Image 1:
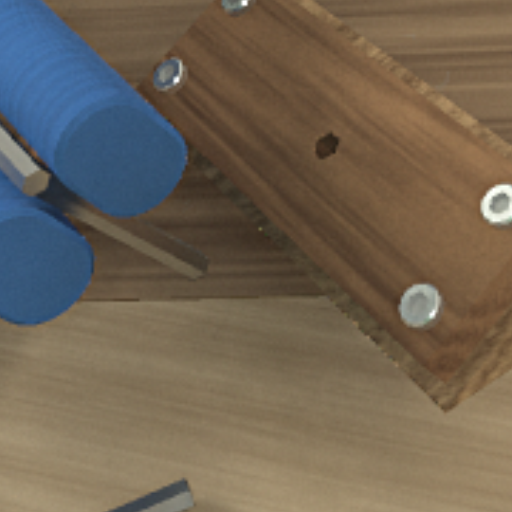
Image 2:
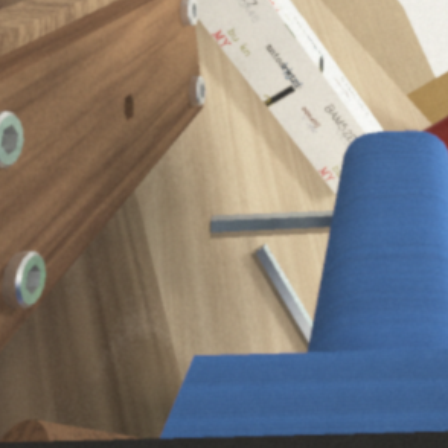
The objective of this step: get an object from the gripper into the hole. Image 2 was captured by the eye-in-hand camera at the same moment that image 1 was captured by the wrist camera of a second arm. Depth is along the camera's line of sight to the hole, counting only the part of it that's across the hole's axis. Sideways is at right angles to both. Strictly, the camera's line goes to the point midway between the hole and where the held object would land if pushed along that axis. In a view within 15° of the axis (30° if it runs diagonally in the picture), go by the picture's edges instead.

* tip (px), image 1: (198, 265)
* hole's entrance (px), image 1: (326, 145)
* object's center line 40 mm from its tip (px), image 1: (20, 170)
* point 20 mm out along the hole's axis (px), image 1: (252, 80)
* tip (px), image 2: (210, 227)
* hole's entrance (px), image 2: (129, 107)
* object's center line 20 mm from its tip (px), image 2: (325, 221)
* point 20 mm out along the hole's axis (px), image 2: (253, 104)
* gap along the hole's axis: 9.5 mm
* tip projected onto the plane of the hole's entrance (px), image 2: (157, 228)
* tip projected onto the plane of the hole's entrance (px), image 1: (236, 292)
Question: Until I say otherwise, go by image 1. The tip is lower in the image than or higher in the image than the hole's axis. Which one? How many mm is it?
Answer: lower, 24.4 mm
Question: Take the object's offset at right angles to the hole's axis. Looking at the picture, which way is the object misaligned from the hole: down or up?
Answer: Down
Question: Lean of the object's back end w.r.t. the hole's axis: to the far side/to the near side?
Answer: near side
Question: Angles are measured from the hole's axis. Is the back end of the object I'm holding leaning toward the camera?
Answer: Yes.
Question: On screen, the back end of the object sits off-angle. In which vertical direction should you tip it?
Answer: Up
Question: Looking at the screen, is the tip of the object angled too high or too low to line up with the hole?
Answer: Too high
